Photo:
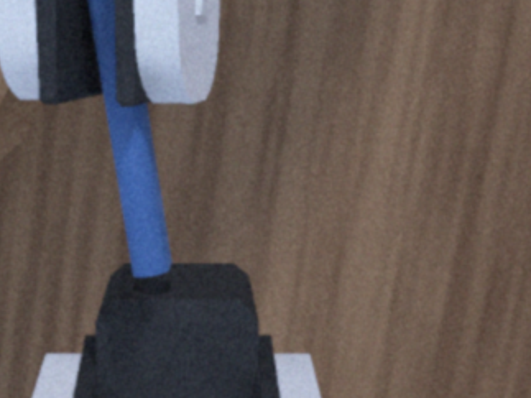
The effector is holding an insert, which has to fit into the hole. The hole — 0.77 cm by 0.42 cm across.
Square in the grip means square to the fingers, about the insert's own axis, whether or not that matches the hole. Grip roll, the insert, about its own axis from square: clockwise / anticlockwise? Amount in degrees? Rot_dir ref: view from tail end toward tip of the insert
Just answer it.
anticlockwise, 13 deg
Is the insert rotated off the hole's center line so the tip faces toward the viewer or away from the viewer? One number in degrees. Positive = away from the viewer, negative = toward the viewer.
-1
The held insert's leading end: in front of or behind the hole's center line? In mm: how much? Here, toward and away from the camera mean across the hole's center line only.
in front, 15 mm
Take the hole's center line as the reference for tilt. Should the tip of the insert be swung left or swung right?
It should be swung left.
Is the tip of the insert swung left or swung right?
It's swung right.
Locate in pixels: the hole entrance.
(152, 286)
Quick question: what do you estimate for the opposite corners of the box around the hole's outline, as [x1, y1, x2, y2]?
[132, 278, 170, 294]
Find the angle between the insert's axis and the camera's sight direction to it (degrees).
78 deg
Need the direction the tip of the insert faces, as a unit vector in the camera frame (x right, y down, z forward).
[0.15, 0.96, 0.23]
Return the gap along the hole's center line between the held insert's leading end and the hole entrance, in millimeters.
5 mm
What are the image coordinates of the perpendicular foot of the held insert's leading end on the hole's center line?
(151, 240)
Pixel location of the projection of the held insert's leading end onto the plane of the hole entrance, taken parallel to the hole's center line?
(153, 319)
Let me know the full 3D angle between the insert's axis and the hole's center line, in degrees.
8 deg
